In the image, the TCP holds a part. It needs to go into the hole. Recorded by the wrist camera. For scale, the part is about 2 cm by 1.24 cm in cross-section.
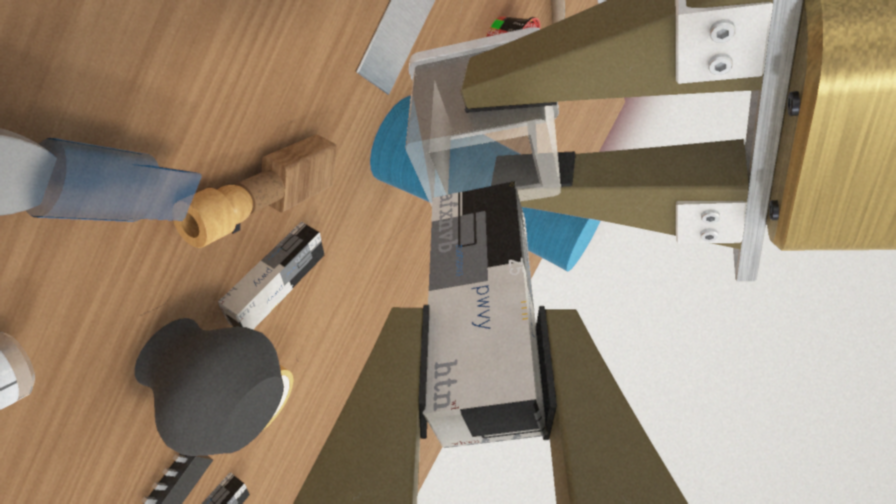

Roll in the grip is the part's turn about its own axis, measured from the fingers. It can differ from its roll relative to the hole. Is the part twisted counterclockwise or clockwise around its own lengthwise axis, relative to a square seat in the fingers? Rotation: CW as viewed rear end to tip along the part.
Counterclockwise
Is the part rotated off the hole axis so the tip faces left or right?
Left
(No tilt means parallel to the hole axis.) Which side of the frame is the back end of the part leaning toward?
Right
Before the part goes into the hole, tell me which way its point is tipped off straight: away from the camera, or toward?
Away
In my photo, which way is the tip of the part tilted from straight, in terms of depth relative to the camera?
Away from the camera
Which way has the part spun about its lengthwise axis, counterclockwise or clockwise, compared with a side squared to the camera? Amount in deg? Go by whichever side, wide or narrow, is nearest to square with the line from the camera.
Counterclockwise, 12.0°
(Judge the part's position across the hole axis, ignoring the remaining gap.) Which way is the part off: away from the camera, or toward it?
toward
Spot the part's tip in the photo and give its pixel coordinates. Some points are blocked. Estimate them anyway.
(479, 206)
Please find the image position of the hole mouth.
(485, 170)
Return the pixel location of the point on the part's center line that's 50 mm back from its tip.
(485, 382)
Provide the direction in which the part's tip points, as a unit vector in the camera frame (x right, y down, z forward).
[0.02, -0.71, 0.70]
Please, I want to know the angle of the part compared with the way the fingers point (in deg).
0.0°
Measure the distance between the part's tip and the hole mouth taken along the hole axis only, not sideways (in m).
0.0145 m
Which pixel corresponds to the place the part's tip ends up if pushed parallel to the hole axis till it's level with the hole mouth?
(479, 163)
